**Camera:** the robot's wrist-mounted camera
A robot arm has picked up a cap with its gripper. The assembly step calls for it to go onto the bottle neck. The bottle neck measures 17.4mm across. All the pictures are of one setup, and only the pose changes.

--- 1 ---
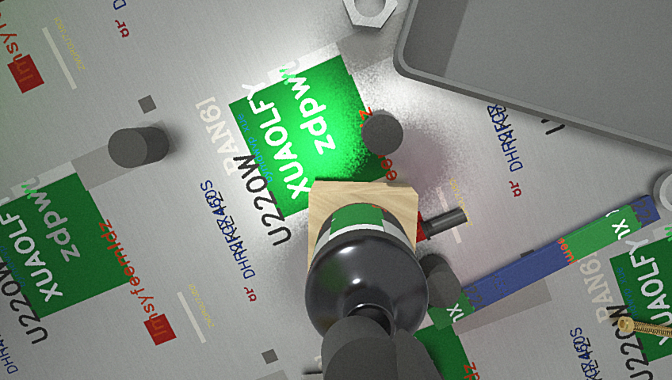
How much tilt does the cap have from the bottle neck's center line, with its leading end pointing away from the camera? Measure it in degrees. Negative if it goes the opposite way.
15
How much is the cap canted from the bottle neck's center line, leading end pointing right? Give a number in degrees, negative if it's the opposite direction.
-6
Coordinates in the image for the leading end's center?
(356, 351)
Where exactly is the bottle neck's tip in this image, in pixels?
(369, 328)

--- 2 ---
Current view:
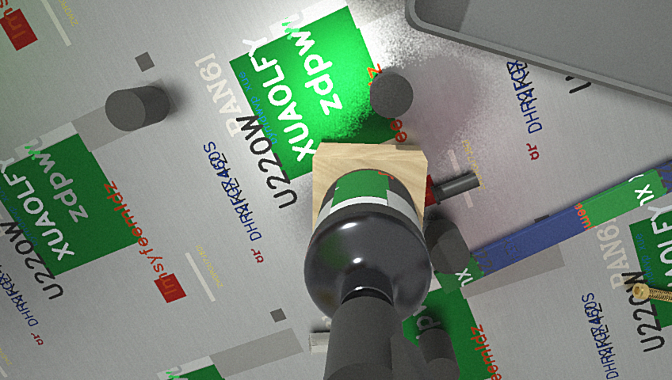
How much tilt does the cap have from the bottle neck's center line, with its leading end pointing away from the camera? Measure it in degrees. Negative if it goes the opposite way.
0
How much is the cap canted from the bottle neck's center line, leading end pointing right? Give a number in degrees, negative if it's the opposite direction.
0
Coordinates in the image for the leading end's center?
(366, 327)
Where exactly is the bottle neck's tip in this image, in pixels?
(366, 311)

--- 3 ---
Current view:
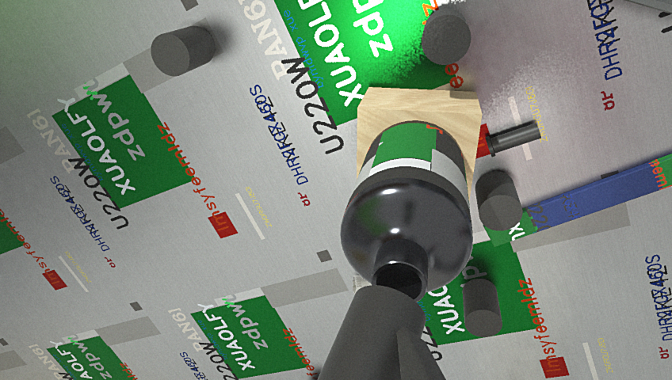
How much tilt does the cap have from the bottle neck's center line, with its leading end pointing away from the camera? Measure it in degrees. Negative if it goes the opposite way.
-16
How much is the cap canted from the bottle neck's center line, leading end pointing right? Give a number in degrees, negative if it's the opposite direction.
10
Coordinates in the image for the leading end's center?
(389, 308)
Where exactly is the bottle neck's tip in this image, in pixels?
(398, 284)

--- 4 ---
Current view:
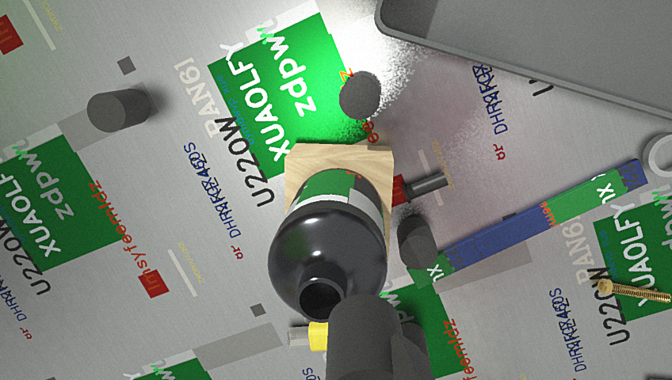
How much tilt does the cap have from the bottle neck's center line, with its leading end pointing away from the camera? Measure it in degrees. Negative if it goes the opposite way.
-4
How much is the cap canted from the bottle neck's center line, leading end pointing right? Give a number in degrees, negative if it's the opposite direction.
-4
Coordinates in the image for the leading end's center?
(363, 323)
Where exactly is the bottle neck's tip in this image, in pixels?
(320, 301)

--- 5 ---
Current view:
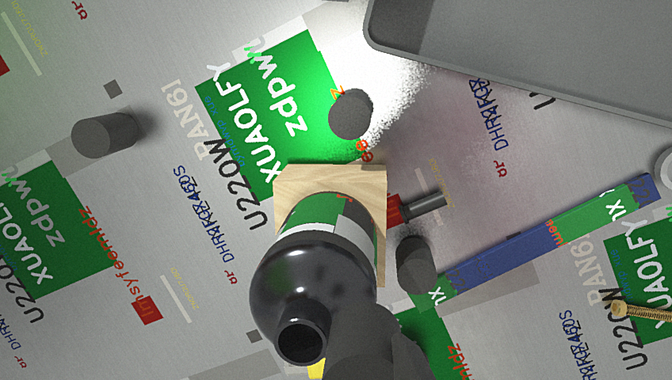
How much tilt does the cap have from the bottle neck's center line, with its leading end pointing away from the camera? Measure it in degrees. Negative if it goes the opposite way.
6
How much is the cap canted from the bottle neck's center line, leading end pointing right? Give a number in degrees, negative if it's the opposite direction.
0
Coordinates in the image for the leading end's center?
(365, 334)
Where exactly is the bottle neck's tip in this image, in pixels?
(300, 343)

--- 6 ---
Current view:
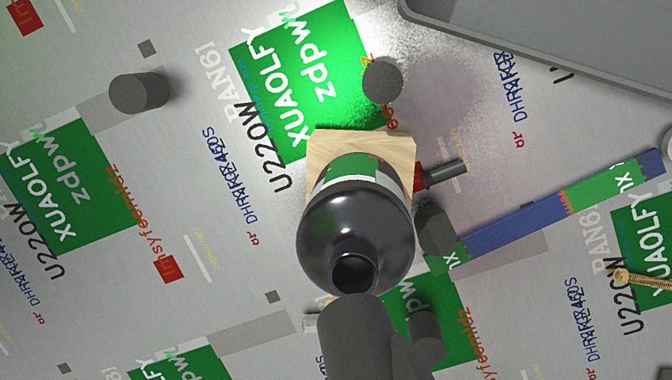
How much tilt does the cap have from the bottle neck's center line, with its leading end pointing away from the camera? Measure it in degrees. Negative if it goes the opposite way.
-12
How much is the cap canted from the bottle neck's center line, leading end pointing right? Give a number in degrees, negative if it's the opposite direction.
-16
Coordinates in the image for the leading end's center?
(352, 319)
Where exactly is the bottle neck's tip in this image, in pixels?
(352, 276)

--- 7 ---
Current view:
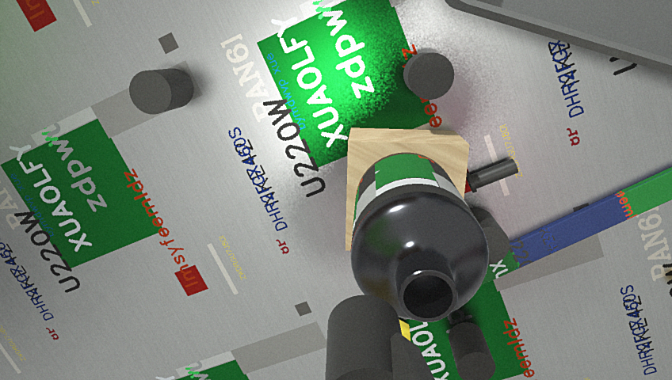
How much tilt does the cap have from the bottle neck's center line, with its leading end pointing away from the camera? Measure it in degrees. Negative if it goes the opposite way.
-4
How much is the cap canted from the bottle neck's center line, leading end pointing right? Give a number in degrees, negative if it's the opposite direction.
-3
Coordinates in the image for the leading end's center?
(363, 324)
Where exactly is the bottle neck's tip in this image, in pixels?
(427, 297)
